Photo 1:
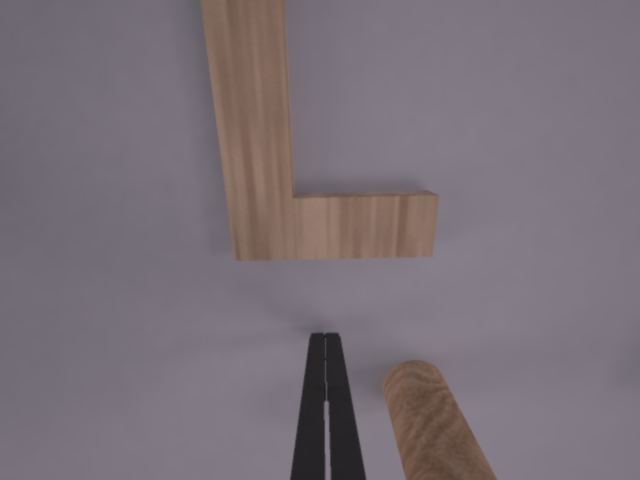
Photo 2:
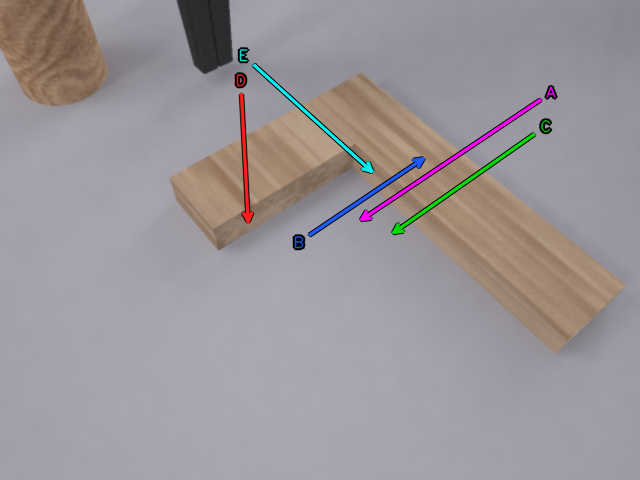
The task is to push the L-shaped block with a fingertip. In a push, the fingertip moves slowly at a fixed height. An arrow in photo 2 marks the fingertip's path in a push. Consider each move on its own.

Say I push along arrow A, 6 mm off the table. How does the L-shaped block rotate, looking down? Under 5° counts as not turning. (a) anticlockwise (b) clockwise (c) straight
b

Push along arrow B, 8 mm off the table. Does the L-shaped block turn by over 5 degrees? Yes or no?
No

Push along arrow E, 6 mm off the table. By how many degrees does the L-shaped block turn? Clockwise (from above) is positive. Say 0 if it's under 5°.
0
